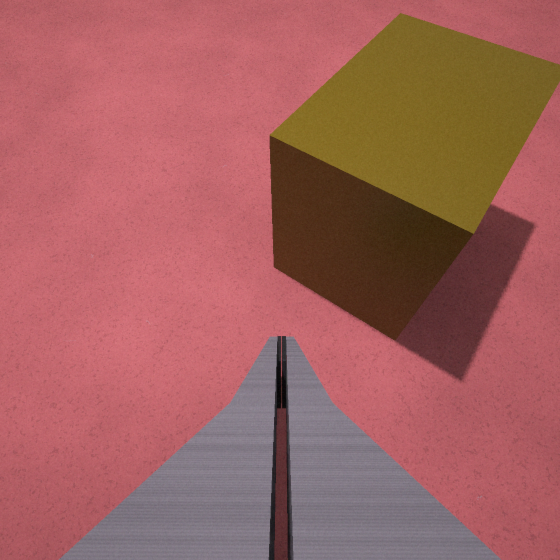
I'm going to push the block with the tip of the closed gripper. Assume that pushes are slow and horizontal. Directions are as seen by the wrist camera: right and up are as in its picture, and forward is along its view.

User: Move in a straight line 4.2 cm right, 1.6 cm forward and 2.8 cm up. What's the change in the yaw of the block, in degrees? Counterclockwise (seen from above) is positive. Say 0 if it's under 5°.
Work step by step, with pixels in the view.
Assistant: The push goes from [281, 358] to [394, 272].
In the view, it goes mostly right.
The center of mass is at [397, 182]. Projected to the push's height, it's at [384, 217].
The push's line passes below the center of mass.
Pushing right, below the center of mass, turns it counterclockwise.
Answer: 16
